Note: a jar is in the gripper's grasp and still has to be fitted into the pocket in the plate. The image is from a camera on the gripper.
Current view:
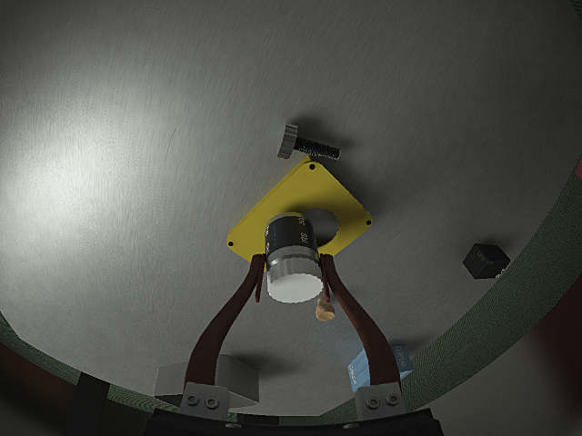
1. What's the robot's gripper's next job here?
Swing the jar's rear end 9° closer to the camera, pivoting on its leading end. Shift the jar 20.2 mm right and 10.0 mm farther from the camera. Then slide it straight in.
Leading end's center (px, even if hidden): [288, 228]
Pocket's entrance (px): [315, 230]
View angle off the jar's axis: 45°
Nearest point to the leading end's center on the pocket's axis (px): [316, 233]
